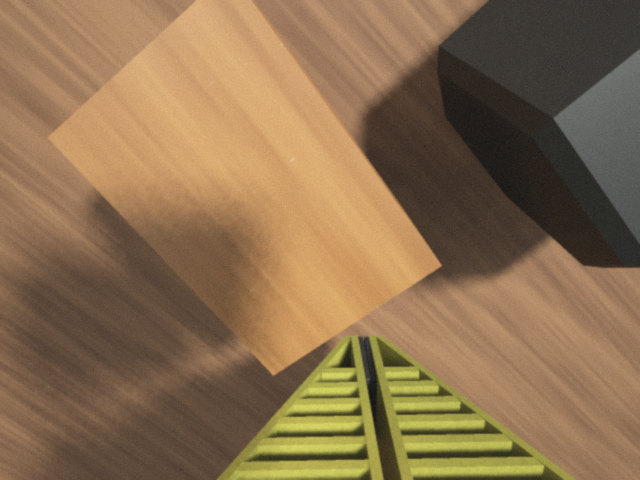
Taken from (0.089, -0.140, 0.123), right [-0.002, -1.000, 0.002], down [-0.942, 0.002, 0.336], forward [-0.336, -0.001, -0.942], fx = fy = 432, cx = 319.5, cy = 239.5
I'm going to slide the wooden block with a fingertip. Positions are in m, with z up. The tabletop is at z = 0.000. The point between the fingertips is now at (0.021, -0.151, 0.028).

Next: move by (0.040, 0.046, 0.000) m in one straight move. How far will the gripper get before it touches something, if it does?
About 0.006 m

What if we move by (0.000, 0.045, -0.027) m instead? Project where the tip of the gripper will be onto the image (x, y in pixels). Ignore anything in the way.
(215, 312)

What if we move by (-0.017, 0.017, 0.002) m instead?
(299, 422)
